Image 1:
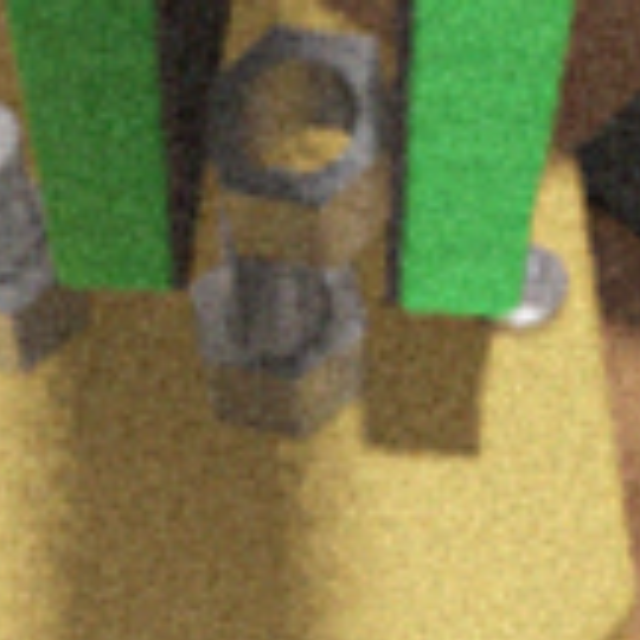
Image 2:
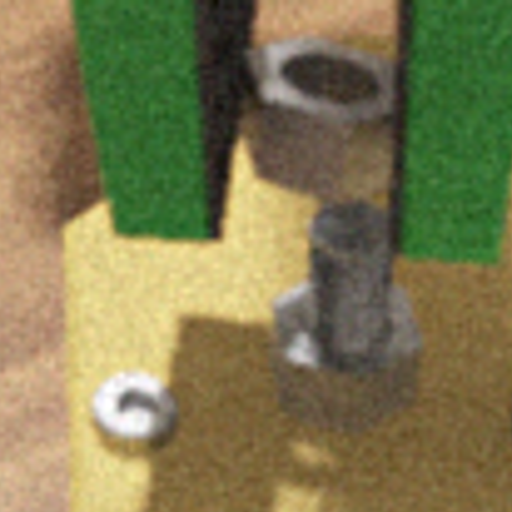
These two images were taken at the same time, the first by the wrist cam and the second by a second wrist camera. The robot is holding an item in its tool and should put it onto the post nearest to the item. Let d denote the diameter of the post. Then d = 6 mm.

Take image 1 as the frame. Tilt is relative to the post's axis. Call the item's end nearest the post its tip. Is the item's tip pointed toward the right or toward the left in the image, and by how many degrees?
Toward the right, 6°

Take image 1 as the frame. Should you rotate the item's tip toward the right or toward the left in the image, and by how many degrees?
Toward the left, 6°

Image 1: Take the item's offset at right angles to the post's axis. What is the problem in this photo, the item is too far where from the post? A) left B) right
B

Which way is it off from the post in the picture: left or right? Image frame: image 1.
Right

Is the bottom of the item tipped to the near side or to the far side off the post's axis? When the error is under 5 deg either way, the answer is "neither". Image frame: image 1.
Far side

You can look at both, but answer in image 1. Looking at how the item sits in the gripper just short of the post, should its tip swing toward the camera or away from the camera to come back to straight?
Its tip should swing 9° toward the camera.

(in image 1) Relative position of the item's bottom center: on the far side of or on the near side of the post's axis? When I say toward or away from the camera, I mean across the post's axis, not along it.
Near side

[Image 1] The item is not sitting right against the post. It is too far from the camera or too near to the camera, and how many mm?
Too near to the camera, by 2 mm.
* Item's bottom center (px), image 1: (311, 184)
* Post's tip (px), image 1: (270, 204)
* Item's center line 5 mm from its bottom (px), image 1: (297, 117)
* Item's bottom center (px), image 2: (317, 163)
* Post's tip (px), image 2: (353, 226)
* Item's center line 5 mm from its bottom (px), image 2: (329, 79)
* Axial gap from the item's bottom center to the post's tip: 3 mm
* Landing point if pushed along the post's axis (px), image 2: (315, 205)
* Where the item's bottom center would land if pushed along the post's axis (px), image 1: (314, 229)

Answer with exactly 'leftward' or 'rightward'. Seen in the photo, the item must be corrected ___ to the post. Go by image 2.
rightward

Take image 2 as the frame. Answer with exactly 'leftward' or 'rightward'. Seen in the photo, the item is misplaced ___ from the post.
leftward
